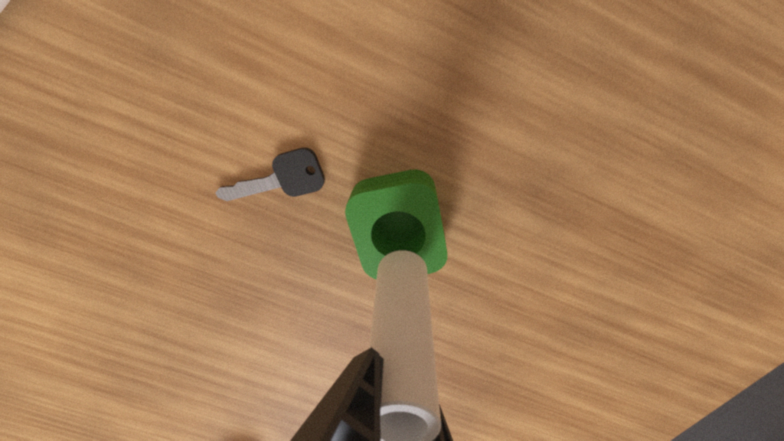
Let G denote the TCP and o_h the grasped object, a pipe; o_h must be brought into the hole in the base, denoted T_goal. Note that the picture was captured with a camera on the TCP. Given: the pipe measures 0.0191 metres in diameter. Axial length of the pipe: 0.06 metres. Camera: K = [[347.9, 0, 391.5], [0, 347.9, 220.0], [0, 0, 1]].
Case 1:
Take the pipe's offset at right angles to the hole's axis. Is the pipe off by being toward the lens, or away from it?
Away from the lens, 11.5 mm.

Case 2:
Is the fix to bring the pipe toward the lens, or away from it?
Toward the lens, 11.5 mm.

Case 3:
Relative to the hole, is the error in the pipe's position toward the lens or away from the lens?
Away from the lens

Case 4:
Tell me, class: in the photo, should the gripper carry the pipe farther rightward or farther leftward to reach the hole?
It should carry it farther leftward.

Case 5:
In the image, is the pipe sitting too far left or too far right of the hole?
Right
